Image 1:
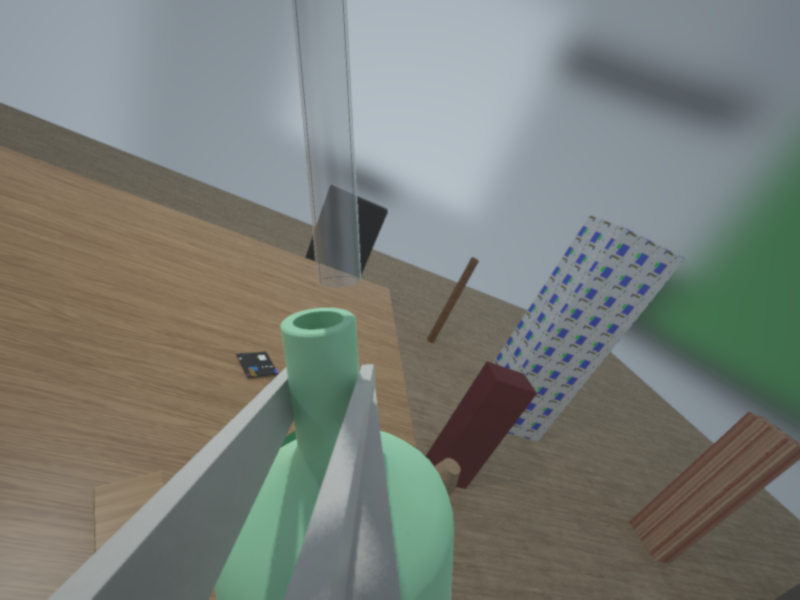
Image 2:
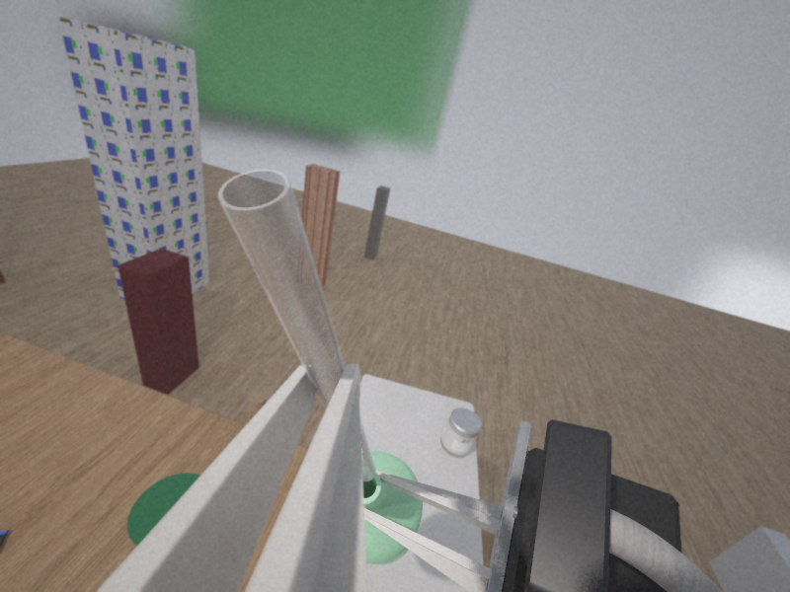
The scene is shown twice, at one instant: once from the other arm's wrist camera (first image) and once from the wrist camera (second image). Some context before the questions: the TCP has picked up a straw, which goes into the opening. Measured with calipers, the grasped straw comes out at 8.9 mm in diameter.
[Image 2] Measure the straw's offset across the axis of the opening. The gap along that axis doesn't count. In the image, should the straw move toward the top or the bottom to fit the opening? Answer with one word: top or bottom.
bottom
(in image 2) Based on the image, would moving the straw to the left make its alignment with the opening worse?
No
